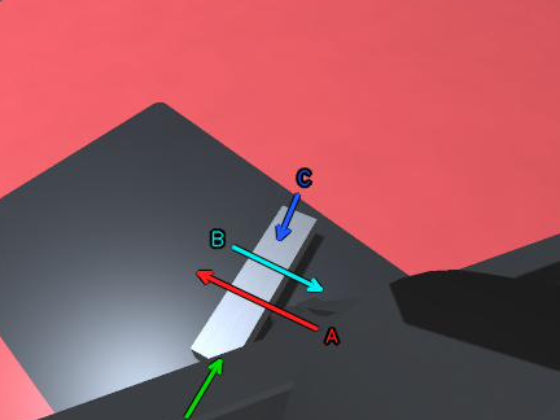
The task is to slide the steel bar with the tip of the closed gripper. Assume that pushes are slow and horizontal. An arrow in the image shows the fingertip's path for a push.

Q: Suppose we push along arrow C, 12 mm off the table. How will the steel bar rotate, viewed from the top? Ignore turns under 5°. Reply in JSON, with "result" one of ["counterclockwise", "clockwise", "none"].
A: {"result": "none"}

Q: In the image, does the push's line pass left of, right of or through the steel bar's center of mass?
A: Through it

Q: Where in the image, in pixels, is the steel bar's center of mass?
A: [259, 284]

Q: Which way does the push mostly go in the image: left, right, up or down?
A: down

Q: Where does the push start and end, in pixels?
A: From [297, 195] to [279, 238]
